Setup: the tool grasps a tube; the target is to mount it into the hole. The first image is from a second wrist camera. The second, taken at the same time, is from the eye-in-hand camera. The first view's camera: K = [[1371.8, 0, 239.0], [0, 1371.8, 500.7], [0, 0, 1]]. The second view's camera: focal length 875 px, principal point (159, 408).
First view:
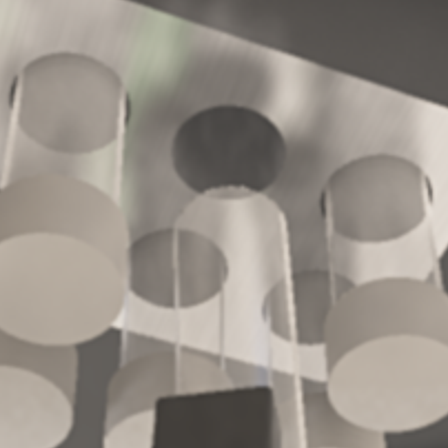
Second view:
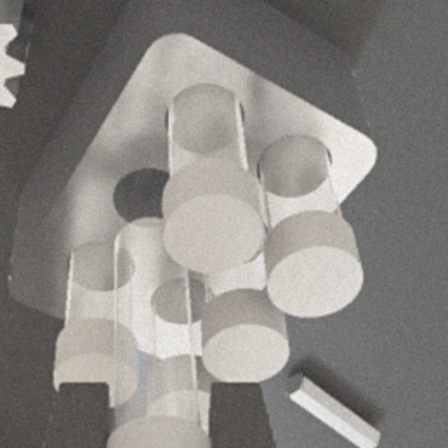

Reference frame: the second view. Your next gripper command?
It's lined up and straight, so slide it straight in.
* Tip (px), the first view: (229, 226)
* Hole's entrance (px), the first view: (228, 154)
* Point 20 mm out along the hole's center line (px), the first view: (229, 251)
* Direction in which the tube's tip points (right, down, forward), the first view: [-0.04, -0.79, 0.61]
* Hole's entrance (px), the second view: (149, 199)
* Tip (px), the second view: (149, 243)
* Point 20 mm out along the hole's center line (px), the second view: (149, 259)
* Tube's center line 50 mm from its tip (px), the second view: (157, 428)
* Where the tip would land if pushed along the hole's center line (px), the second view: (149, 198)
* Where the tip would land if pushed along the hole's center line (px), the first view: (229, 154)
